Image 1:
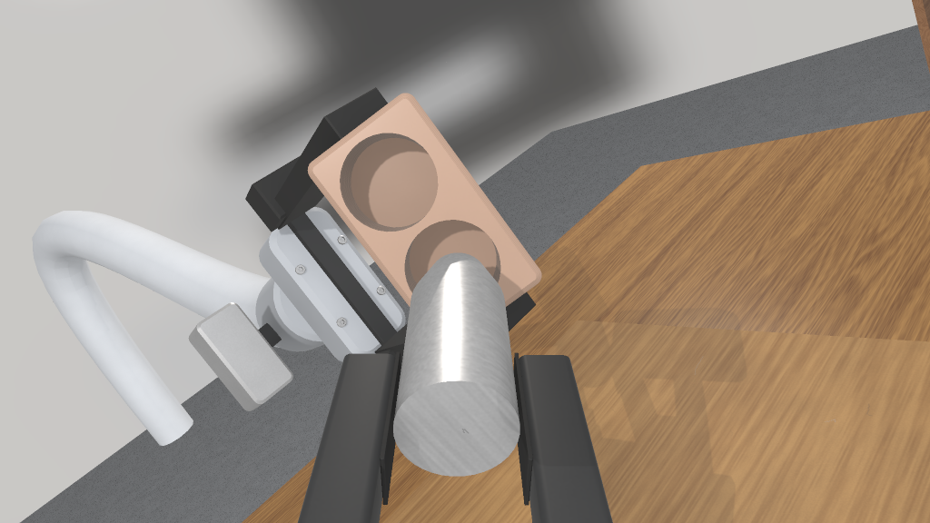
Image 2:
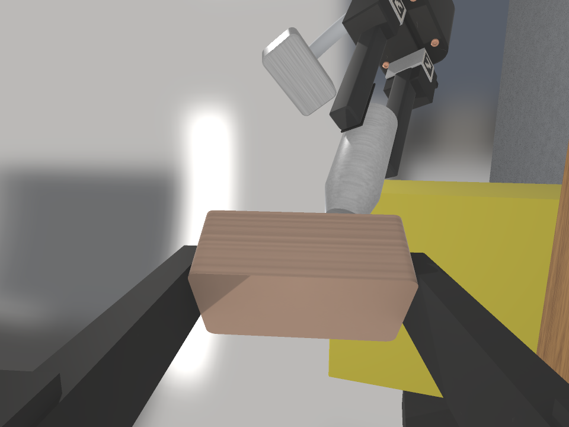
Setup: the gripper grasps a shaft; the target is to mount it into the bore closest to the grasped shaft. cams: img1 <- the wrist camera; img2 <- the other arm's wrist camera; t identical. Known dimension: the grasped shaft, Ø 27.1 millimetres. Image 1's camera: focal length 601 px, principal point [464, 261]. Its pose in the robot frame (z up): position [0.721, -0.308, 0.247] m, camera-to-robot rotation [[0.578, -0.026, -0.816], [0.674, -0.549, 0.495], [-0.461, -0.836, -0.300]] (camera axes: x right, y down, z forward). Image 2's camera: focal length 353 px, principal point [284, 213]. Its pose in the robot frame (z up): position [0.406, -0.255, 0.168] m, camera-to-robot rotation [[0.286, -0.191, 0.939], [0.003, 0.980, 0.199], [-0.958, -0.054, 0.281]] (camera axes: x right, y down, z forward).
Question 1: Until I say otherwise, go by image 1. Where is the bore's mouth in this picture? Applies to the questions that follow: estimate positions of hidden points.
[452, 267]

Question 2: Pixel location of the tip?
[458, 277]

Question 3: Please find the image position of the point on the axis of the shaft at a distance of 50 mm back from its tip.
[457, 381]

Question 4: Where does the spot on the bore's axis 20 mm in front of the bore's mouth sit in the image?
[452, 277]

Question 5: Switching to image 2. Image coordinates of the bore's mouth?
[341, 242]

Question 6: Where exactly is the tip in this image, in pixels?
[343, 219]

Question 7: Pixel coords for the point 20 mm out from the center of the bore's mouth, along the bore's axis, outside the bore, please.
[338, 210]

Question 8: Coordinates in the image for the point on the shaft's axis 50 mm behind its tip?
[366, 143]

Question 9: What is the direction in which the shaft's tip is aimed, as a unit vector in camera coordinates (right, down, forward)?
[-0.33, 0.81, -0.49]

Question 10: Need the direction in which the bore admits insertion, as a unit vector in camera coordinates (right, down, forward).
[-0.06, 0.70, -0.71]

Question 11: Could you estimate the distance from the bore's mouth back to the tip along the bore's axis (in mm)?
14.7 mm

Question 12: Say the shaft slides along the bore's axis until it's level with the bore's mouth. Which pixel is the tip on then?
[345, 244]

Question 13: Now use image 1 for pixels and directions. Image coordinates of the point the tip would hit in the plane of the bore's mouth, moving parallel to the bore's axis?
[457, 271]

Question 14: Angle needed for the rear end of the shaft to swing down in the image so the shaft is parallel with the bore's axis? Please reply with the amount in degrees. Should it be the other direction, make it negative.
-21

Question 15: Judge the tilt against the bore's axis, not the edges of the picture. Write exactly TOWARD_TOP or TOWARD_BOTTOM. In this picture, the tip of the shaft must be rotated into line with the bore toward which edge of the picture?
TOWARD_BOTTOM

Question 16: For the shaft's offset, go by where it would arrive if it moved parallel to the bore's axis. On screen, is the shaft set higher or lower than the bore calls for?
lower

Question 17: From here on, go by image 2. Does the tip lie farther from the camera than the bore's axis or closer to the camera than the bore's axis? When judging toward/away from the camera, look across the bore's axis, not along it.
farther

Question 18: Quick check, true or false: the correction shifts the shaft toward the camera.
True

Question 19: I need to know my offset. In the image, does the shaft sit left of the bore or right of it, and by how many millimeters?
Right of it, 1.8 mm

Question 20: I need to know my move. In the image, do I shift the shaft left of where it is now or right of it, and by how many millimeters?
Left of it, 1.8 mm
